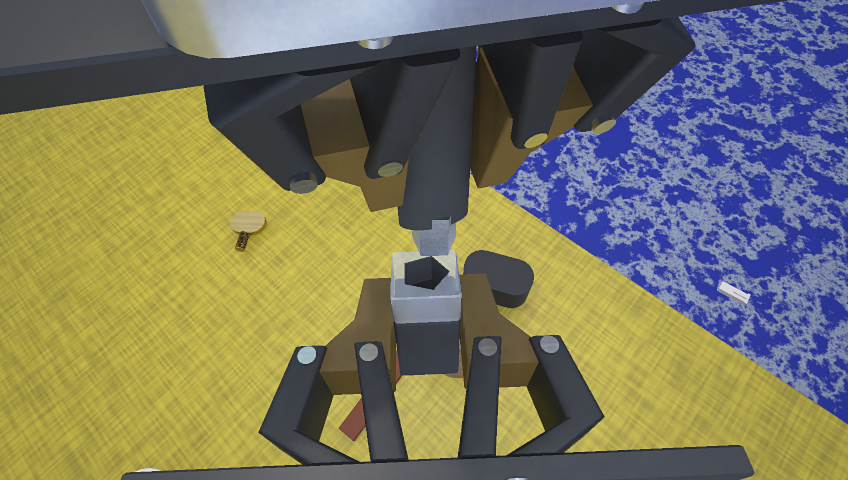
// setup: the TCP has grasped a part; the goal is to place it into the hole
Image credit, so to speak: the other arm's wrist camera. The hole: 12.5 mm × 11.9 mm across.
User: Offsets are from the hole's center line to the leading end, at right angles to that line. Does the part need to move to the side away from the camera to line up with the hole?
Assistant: No
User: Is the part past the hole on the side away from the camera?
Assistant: Yes
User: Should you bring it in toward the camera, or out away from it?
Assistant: In toward the camera
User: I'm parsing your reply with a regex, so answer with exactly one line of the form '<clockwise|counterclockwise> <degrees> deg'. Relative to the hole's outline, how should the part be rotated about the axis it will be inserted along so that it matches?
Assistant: clockwise 16.0 deg
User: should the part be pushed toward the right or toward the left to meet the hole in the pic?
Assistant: toward the left
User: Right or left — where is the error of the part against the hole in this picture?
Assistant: Right
